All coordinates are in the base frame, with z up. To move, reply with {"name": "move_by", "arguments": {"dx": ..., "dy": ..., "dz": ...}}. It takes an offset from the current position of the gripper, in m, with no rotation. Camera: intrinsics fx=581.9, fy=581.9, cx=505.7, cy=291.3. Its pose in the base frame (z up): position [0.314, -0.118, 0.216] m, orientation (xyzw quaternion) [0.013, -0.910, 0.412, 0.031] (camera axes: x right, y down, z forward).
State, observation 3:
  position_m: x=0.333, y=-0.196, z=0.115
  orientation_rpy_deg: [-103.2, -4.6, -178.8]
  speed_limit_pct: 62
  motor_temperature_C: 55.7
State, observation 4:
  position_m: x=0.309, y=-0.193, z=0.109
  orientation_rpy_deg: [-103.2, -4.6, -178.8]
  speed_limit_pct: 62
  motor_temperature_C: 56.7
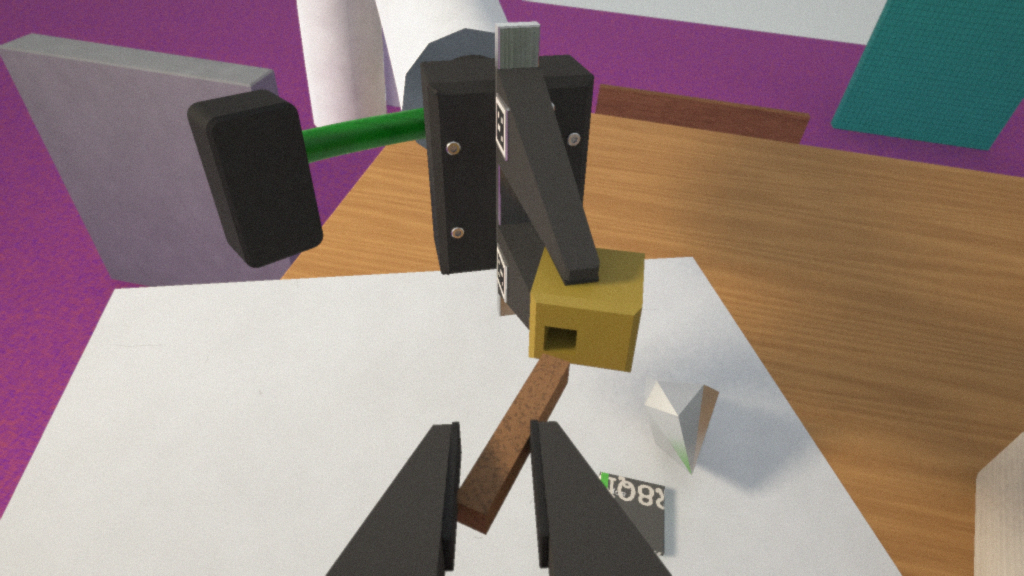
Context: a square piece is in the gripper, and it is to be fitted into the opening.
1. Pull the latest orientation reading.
[-103.2, -4.6, -178.8]
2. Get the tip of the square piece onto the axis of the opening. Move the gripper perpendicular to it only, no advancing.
{"name": "move_by", "arguments": {"dx": 0.000, "dy": 0.000, "dz": 0.004}}
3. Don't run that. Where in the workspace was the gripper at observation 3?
x=0.333, y=-0.196, z=0.115
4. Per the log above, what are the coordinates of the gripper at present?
x=0.309, y=-0.193, z=0.109
